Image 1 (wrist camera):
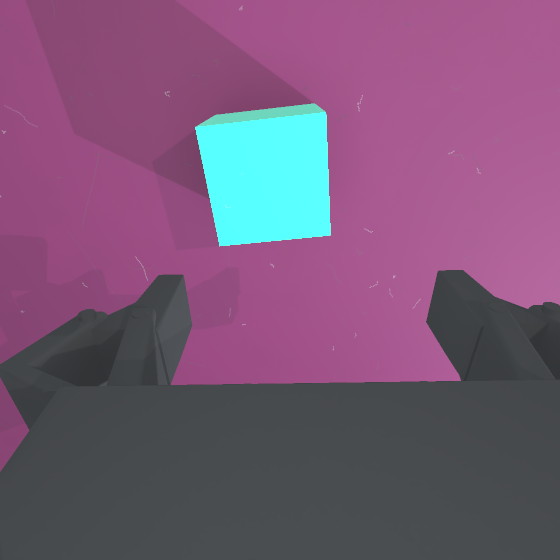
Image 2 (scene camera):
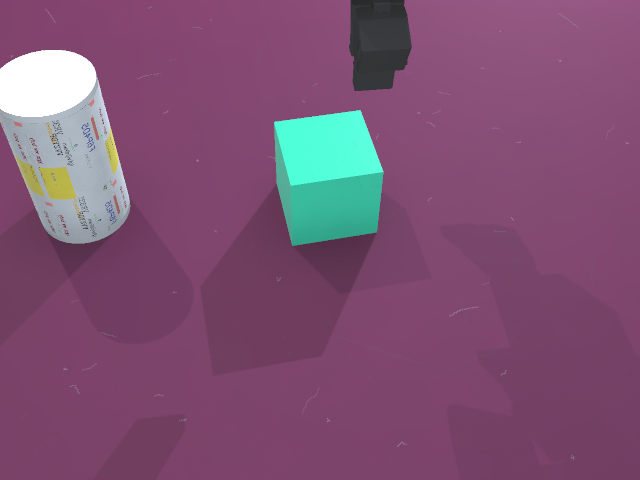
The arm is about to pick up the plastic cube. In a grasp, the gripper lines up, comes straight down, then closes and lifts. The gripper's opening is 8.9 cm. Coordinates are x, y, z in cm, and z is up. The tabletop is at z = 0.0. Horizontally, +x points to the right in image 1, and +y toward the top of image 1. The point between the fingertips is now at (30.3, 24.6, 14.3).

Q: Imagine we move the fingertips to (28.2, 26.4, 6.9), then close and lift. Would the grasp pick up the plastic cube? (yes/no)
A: no
